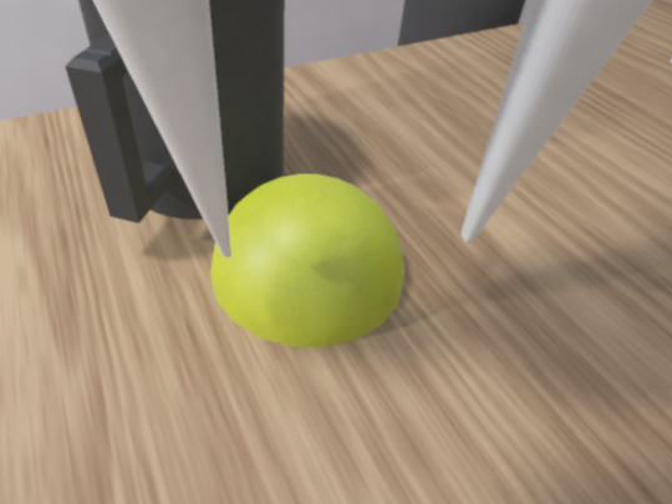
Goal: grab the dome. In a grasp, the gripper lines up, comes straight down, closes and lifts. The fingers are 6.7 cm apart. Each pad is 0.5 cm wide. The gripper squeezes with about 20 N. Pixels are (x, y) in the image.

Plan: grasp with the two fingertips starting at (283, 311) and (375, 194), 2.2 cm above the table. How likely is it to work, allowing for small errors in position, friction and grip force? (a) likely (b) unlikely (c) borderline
b
